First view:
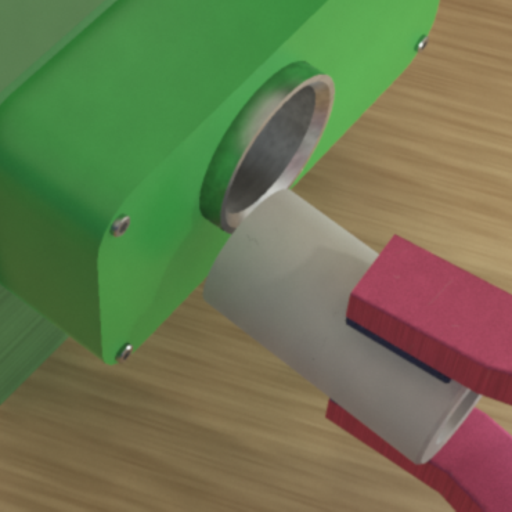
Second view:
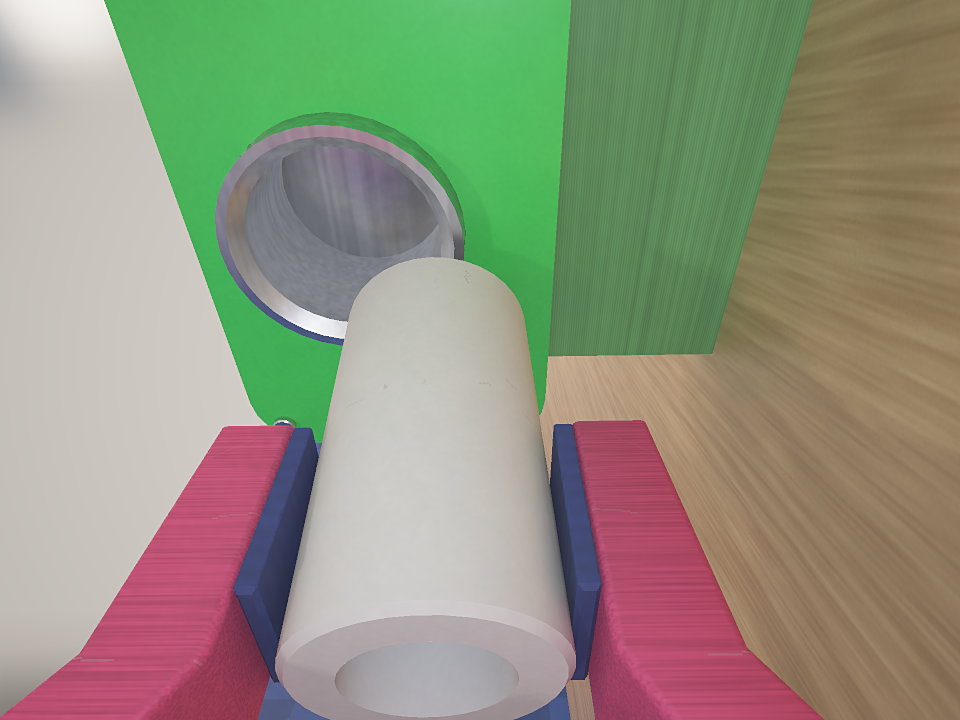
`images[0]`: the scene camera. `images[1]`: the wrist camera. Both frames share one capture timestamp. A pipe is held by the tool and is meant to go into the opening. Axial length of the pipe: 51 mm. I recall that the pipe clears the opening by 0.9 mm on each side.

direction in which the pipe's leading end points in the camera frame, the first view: [-0.75, -0.56, 0.34]
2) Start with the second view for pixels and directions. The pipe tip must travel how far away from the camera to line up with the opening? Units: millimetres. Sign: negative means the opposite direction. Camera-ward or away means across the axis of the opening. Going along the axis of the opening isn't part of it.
-8.5
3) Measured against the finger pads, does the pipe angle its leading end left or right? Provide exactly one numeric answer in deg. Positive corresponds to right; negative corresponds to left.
-2
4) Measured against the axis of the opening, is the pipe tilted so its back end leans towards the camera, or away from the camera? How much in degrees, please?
1° away
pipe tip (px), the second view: [437, 333]
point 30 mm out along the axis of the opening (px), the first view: [407, 240]
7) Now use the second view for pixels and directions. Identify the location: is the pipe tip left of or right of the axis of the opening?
right
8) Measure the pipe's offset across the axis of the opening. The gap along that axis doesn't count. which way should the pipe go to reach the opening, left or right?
left
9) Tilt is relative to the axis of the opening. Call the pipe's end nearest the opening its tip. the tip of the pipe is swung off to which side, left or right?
left
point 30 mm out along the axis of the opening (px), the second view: [291, 387]
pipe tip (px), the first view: [248, 246]
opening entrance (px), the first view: [278, 155]
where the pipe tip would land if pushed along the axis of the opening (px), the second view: [438, 320]
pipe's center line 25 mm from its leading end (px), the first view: [350, 322]
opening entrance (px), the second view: [341, 250]
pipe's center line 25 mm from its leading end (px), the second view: [434, 458]
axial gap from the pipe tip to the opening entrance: 3.5 mm
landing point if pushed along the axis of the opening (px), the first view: [234, 236]
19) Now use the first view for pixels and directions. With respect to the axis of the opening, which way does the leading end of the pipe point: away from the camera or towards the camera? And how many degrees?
1° towards
